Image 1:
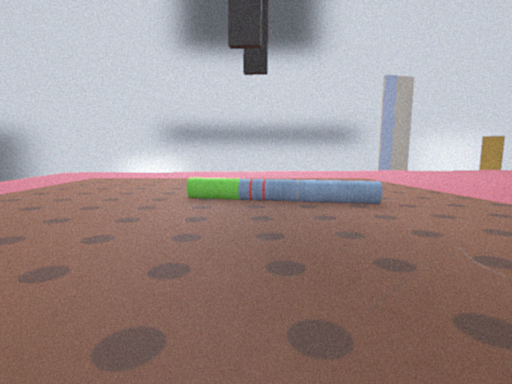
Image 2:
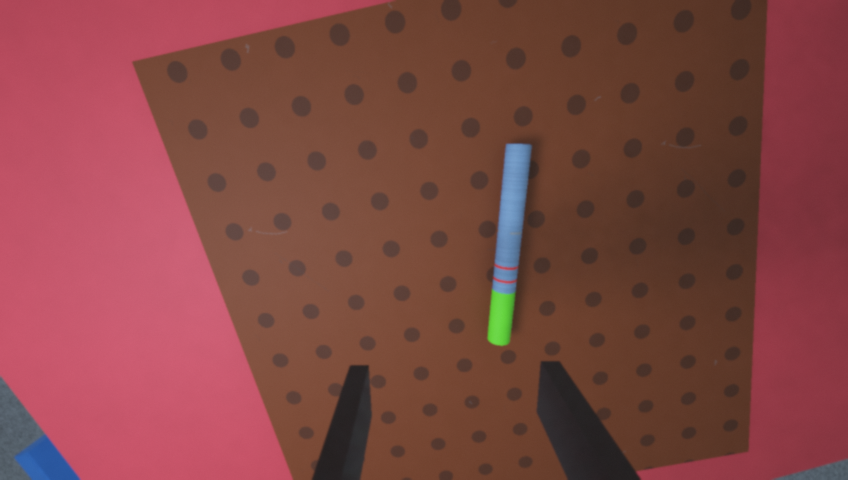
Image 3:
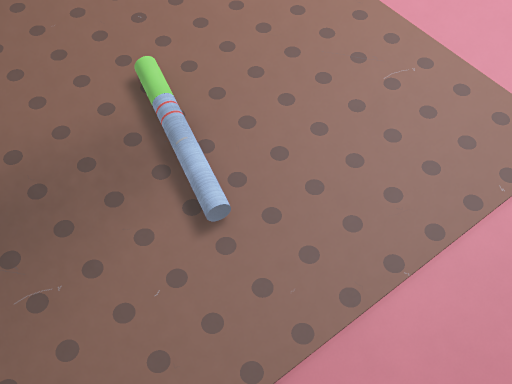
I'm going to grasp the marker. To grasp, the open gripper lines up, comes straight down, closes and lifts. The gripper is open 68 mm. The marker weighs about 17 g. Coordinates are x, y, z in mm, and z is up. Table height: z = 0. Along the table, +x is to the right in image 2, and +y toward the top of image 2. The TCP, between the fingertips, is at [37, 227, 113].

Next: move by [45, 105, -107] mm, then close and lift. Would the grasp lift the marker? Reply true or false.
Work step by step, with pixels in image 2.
Open fingertips: [458, 135] and [563, 133]
Their height above the table: 6 mm
Way in: clear.
The fingers overlap it by 10 mm from their tips.
Width at the pads: 15 mm
Once gripped, the pads press on it head-on.
Weight: about 17 g
Center of mass: [507, 249], 69 mm horizontally from the middle of where it's gripped
The pads can hold that.
Answer: true

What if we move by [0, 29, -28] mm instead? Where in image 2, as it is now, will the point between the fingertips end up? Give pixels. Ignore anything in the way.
[449, 294]

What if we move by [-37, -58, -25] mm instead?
[375, 452]

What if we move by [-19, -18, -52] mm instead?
[411, 354]
